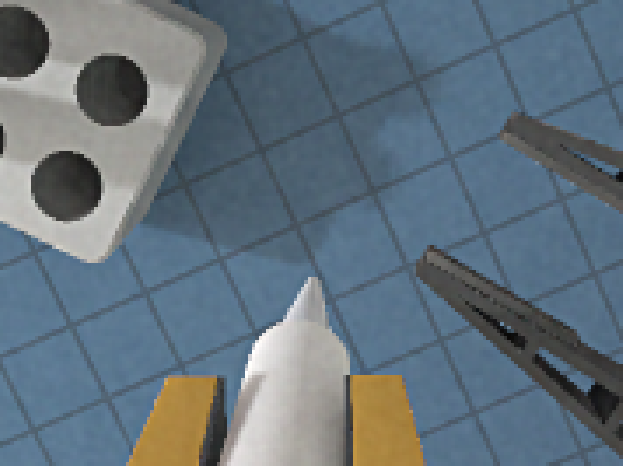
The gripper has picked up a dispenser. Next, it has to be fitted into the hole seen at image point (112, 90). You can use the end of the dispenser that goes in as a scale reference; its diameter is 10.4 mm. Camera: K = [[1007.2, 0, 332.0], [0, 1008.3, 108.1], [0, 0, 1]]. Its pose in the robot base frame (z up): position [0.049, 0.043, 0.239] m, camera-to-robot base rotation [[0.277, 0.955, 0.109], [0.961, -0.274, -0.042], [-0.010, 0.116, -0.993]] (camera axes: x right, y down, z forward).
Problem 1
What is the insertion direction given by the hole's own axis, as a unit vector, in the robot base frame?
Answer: [0.00, 0.00, -1.00]
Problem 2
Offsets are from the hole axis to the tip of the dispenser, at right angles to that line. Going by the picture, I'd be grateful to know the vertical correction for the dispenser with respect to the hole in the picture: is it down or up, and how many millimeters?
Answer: Up, 30.6 mm
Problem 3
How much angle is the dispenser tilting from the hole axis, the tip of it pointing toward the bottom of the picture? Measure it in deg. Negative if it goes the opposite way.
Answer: -2
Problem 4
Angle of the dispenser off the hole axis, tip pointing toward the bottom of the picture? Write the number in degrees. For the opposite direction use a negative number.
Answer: -2
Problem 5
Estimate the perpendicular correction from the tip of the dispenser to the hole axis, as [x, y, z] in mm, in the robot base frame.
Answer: [-40.8, -31.2, 0.0]
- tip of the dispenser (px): (313, 282)
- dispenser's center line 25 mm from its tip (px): (305, 334)
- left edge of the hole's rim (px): (75, 90)
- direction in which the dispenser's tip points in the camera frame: [0.03, -0.14, 0.99]
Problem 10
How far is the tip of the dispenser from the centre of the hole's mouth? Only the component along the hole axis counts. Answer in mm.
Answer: Unclear from nearly end-on: about 23 to 45 mm. A side view would help.
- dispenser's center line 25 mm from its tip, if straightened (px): (309, 330)
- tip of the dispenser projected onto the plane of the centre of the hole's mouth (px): (317, 240)
